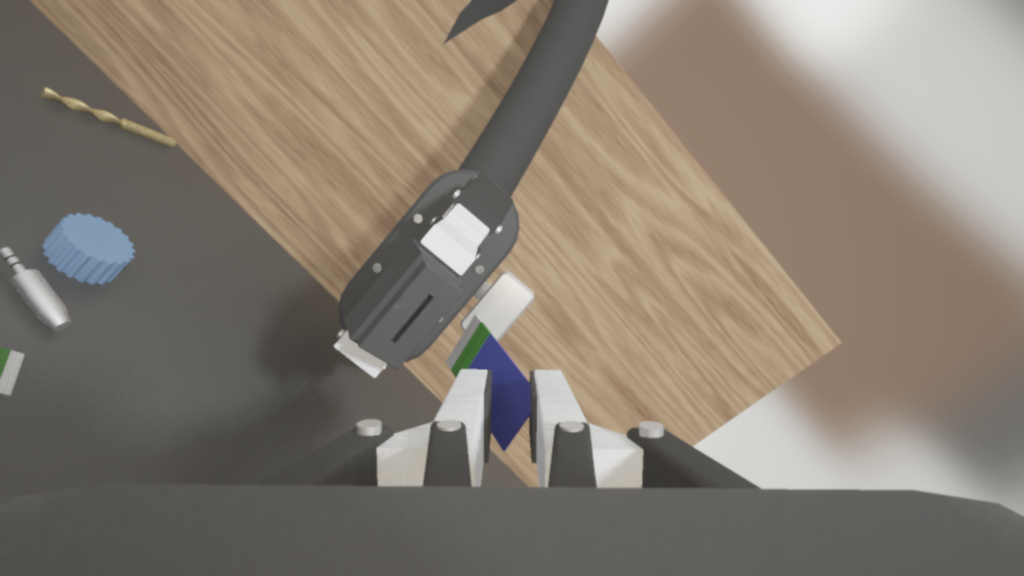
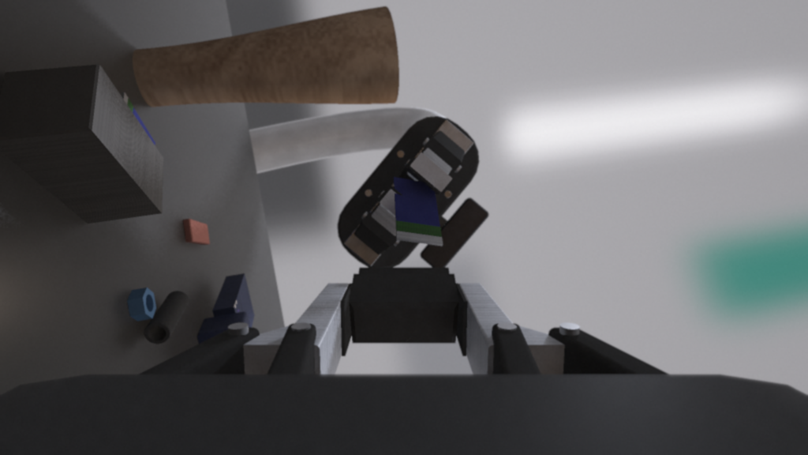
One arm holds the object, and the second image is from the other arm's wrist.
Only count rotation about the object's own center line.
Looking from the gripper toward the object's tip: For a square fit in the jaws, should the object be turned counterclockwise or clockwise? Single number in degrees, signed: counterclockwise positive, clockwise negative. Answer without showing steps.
35.6
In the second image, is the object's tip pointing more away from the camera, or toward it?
Toward
